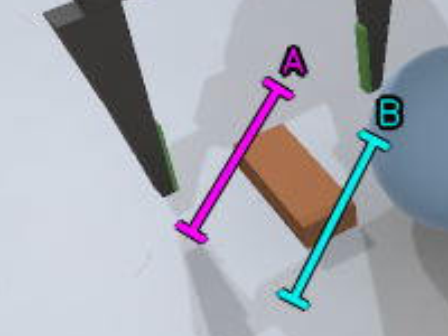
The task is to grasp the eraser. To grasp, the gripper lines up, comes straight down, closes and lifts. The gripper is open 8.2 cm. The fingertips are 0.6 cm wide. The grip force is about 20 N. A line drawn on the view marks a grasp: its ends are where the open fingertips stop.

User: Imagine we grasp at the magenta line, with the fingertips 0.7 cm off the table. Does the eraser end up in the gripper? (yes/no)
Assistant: no
